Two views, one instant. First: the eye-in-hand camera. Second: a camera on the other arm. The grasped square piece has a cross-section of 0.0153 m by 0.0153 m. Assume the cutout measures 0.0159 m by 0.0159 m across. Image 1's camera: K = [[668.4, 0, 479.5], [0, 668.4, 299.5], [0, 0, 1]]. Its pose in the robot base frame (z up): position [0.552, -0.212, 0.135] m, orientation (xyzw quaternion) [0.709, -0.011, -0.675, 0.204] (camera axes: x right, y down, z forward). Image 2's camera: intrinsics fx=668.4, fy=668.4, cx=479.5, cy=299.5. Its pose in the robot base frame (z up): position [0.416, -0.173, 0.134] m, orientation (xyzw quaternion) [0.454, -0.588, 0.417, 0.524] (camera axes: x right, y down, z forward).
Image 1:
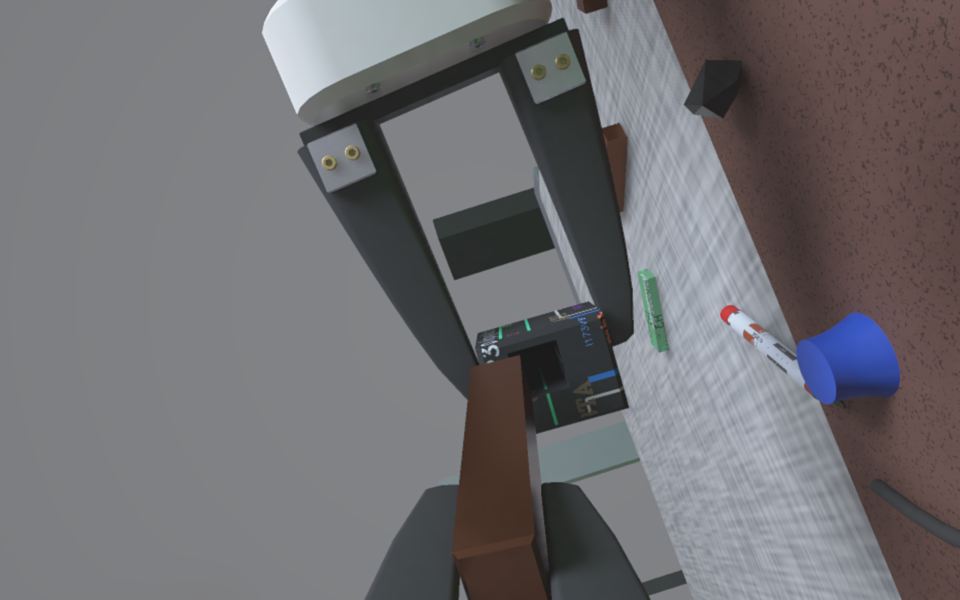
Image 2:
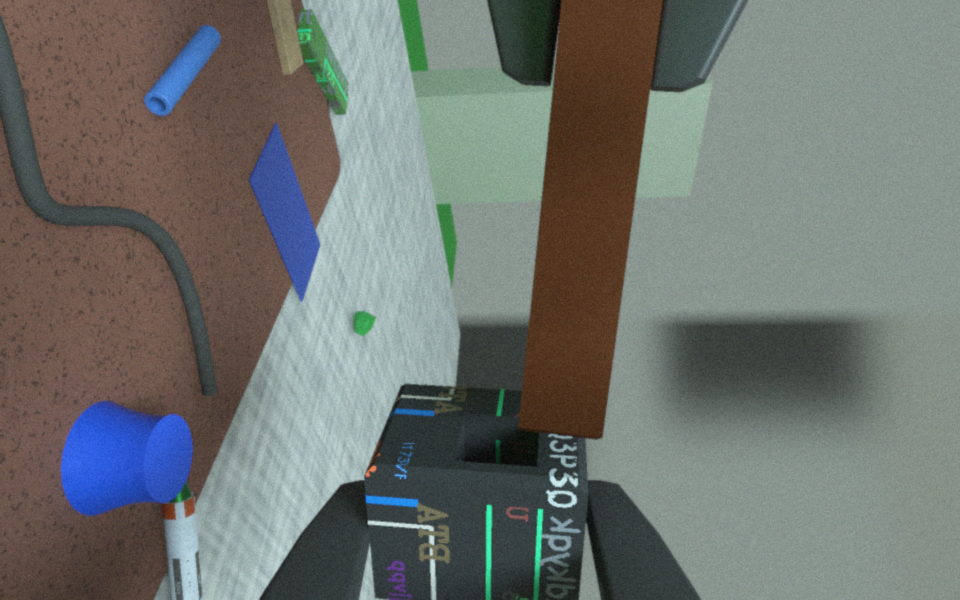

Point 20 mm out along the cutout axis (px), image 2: (500, 350)
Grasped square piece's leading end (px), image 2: (559, 420)
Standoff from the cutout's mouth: 0.006 m
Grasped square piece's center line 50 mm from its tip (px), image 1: (502, 469)
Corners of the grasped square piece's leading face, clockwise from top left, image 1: (475, 368), (517, 357), (528, 396), (486, 406)
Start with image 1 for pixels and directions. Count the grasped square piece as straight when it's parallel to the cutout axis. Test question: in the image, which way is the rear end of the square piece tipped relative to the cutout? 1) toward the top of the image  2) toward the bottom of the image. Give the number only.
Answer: 2
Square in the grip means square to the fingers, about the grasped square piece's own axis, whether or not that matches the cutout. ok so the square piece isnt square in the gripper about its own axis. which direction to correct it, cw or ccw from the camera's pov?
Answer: cw
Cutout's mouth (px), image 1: (538, 370)
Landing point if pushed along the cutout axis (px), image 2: (558, 445)
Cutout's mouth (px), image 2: (498, 438)
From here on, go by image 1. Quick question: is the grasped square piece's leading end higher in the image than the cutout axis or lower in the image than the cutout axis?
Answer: Lower
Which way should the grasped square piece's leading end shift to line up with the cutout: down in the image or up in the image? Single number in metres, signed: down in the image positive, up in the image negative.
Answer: -0.003
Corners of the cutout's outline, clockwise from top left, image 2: (464, 413), (539, 418), (537, 467), (453, 461)
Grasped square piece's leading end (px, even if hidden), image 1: (501, 382)
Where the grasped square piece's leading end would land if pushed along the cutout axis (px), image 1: (501, 378)
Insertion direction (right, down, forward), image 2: [0.00, 0.91, 0.42]
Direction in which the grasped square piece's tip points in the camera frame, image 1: [0.03, -0.29, 0.96]
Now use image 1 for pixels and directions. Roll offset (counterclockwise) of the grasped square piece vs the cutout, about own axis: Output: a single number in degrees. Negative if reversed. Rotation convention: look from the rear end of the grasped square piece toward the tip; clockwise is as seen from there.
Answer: -1
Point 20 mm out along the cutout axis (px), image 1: (543, 385)
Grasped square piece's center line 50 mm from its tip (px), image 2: (591, 156)
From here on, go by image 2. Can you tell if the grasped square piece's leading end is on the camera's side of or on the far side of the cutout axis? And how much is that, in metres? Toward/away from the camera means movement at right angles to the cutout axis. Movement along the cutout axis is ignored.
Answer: Camera's side, 0.001 m
